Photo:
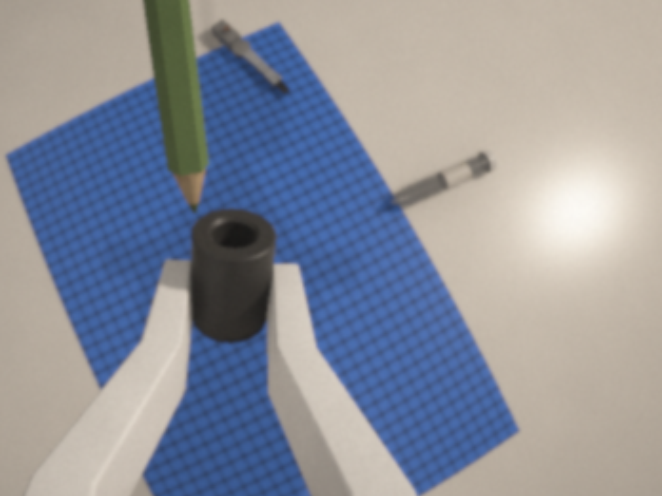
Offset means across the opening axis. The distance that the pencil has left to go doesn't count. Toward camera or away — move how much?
5 mm toward the camera.
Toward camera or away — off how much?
5 mm away from the camera.
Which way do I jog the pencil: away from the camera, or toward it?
toward
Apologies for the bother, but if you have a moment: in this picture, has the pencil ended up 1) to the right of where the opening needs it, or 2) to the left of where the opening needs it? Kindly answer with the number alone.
2
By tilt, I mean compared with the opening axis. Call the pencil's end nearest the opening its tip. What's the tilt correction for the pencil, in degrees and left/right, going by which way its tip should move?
7° left
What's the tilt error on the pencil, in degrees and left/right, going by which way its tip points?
7° right
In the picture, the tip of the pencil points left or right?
right
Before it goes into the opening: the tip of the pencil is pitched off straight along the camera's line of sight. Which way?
Toward the lens
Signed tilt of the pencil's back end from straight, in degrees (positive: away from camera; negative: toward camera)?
+8°
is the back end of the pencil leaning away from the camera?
yes
